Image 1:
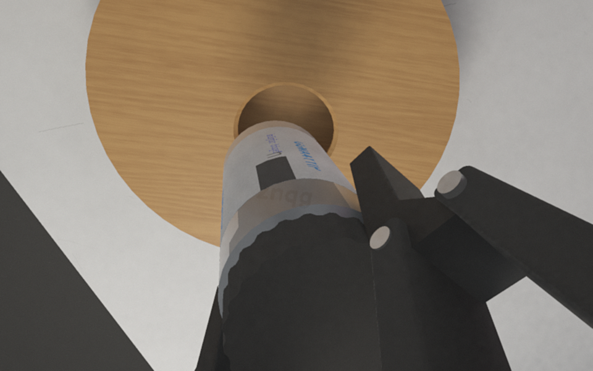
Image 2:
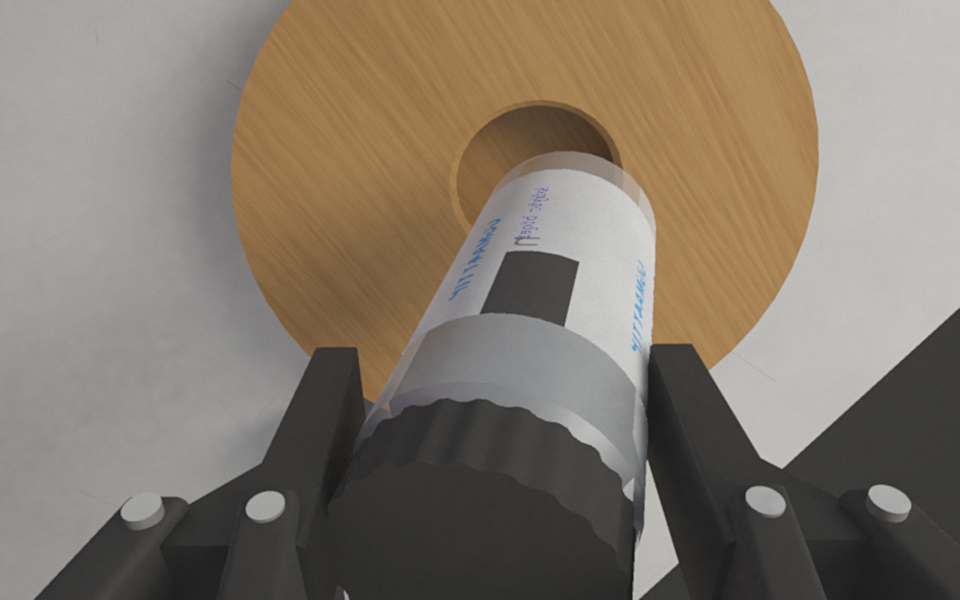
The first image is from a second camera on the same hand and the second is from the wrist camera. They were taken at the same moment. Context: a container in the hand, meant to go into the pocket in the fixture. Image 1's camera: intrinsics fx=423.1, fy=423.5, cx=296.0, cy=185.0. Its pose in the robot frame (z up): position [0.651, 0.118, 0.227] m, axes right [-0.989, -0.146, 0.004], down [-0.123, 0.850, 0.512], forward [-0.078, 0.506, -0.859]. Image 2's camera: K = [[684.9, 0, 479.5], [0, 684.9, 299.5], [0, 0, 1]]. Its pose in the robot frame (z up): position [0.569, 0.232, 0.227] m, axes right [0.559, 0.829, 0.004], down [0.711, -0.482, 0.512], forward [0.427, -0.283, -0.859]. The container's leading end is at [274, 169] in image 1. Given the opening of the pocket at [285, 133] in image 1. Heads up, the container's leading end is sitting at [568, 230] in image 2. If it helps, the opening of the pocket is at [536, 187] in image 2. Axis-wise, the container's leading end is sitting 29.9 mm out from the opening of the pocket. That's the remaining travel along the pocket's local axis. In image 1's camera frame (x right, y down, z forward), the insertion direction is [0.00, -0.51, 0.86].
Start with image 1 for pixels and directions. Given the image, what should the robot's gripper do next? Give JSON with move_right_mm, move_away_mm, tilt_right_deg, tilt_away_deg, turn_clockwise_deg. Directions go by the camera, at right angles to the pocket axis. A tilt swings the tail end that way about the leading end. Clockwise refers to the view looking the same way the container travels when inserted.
{"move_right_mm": 4.3, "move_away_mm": -4.7, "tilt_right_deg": -7, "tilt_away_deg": 11, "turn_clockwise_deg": 0}

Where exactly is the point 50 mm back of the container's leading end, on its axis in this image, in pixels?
[289, 215]

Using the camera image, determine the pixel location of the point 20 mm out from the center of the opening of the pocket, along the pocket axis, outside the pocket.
[285, 151]

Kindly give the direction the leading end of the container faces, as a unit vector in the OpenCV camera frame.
[-0.15, -0.34, 0.93]

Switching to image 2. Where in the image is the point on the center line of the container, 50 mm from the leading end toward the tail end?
[538, 335]

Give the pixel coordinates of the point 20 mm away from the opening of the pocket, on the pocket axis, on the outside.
[541, 214]

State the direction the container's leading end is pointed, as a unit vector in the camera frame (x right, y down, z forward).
[0.23, -0.51, 0.83]

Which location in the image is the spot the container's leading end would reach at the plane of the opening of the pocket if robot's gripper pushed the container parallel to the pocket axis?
[557, 188]

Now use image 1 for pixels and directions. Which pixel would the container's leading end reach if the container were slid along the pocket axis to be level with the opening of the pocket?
[276, 141]

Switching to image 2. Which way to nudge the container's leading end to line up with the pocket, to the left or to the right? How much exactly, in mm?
left, 6 mm

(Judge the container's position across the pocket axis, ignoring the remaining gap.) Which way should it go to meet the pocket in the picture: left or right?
Left
